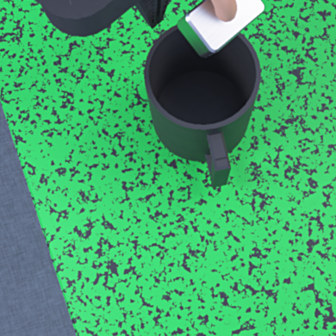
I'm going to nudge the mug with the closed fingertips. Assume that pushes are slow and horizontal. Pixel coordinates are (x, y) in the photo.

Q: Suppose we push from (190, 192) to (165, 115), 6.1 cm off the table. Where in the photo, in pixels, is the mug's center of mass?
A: (202, 105)

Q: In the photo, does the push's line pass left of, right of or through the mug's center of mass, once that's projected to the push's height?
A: Left of it

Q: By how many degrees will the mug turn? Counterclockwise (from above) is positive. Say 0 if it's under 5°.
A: -29
